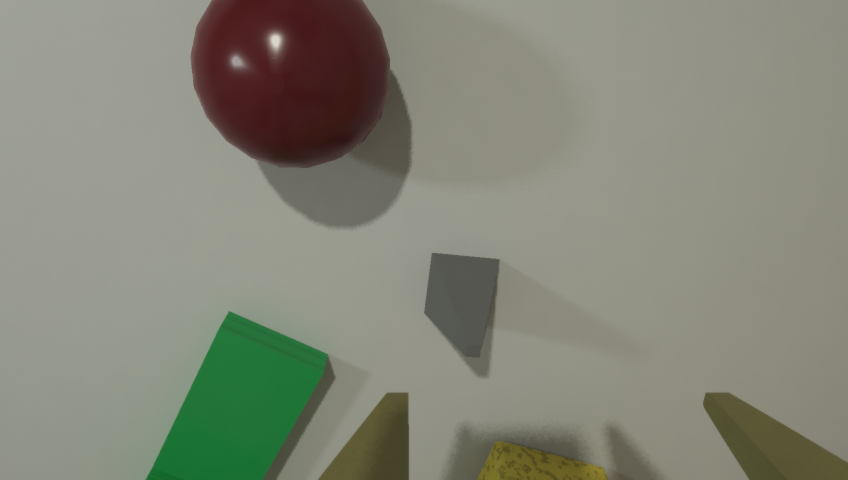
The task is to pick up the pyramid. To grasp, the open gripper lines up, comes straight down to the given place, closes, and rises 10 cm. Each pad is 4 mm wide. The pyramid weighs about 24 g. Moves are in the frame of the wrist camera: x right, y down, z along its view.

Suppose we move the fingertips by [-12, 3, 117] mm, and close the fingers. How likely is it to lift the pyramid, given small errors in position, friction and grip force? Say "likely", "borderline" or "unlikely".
likely

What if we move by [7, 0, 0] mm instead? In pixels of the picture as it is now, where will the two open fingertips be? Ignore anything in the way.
[439, 398] and [734, 398]

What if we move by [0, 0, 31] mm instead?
[411, 369] and [653, 369]

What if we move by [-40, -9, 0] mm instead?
[238, 360] and [537, 360]
